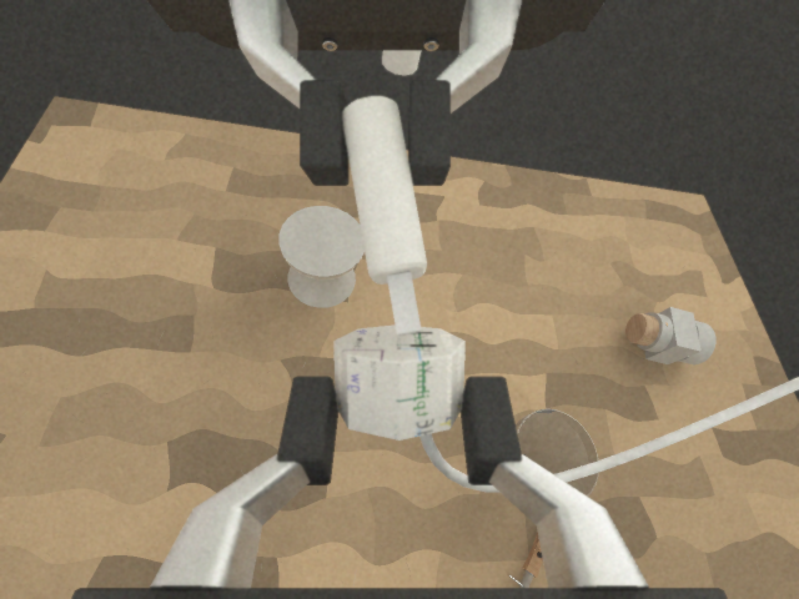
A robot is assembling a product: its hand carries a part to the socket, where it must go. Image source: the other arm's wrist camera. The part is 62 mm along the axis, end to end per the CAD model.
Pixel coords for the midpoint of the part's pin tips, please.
(409, 333)
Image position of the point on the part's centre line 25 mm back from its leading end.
(393, 245)
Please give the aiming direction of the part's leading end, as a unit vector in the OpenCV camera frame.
[0.17, 0.98, -0.10]
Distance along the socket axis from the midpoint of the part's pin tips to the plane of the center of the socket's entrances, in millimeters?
2.7 mm
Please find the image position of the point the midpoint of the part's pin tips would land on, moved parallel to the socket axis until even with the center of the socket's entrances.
(409, 343)
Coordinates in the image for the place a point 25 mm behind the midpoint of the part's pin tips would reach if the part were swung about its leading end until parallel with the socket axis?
(409, 241)
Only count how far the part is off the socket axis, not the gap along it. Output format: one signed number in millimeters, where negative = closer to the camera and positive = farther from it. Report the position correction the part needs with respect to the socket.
4.6
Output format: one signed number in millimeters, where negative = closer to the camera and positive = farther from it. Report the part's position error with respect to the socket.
-4.6
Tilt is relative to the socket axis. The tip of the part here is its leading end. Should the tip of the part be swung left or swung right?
It should be swung left.
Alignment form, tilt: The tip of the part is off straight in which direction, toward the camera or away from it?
The tip is off straight by 16° toward the camera.
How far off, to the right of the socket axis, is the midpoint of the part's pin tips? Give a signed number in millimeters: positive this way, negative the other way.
-3.5
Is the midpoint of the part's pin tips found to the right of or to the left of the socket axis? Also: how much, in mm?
3.5 mm left
